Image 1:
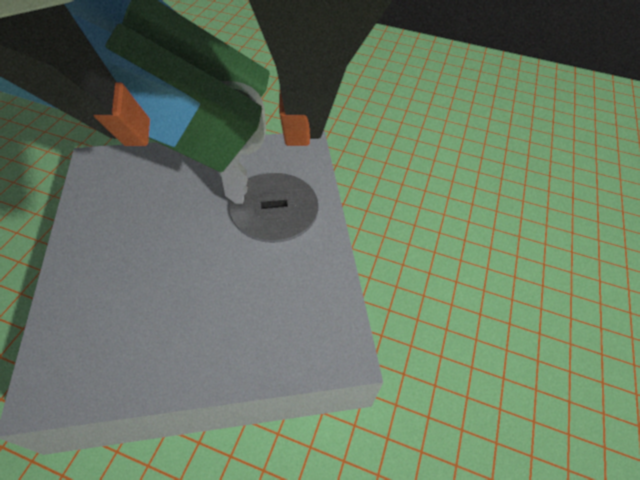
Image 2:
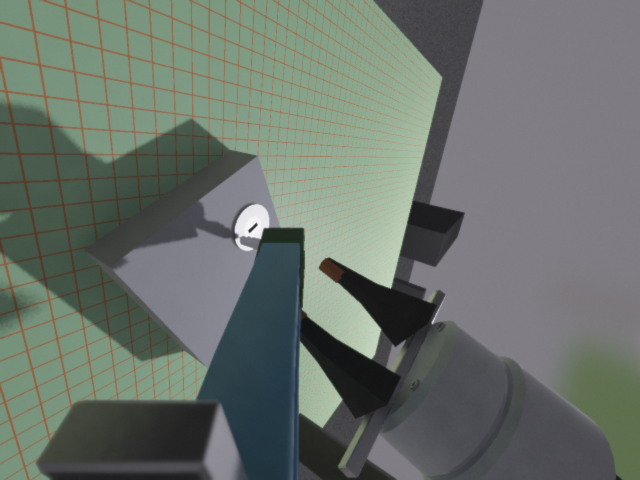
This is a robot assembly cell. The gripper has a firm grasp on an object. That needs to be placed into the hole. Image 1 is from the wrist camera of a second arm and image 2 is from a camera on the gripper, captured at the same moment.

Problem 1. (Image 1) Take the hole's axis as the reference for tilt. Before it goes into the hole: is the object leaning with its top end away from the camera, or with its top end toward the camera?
away
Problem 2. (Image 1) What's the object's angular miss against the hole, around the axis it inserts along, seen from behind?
12.1 degrees clockwise
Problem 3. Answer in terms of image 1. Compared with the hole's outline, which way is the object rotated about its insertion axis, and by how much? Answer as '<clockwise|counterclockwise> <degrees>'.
clockwise 12.1
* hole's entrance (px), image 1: (274, 204)
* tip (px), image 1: (239, 200)
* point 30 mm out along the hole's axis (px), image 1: (268, 131)
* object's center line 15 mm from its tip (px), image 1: (233, 163)
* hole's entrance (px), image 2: (252, 227)
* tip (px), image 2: (241, 238)
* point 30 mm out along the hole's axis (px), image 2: (292, 242)
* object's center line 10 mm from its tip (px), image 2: (253, 242)
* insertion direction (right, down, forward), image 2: [-0.84, -0.29, 0.47]
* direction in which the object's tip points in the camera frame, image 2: [-0.82, -0.22, 0.53]
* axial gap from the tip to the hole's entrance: 1.4 mm
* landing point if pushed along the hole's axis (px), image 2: (239, 237)
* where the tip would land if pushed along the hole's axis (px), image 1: (240, 203)
